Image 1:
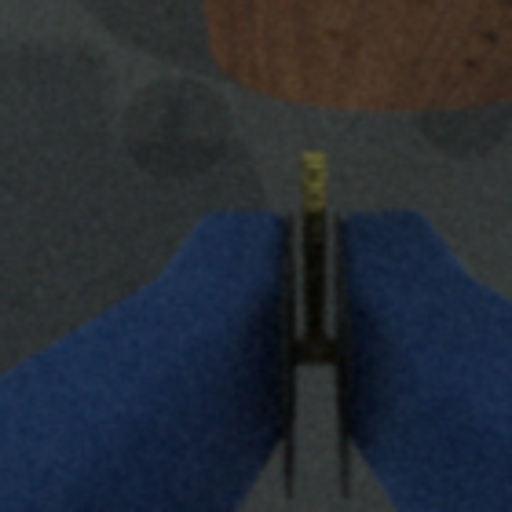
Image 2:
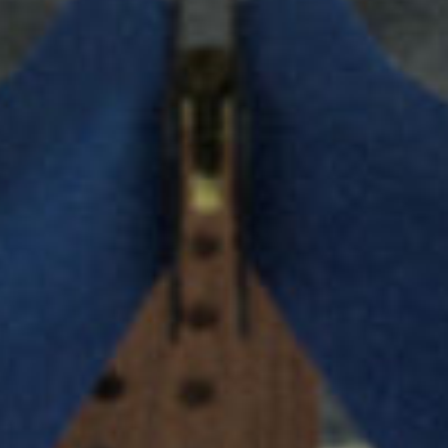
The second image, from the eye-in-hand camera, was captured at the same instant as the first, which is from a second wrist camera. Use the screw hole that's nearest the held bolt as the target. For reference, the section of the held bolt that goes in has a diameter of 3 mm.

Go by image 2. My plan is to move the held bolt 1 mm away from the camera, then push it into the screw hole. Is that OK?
Yes. It's already straight, so go ahead.
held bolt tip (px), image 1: [313, 156]
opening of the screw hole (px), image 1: [317, 65]
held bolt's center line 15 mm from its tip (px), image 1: [314, 288]
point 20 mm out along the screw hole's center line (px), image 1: [317, 234]
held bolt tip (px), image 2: [207, 199]
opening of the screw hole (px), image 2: [203, 243]
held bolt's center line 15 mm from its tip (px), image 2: [206, 119]
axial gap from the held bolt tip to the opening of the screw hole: 11 mm
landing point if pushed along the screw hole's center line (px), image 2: [207, 247]
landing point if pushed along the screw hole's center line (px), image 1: [313, 63]
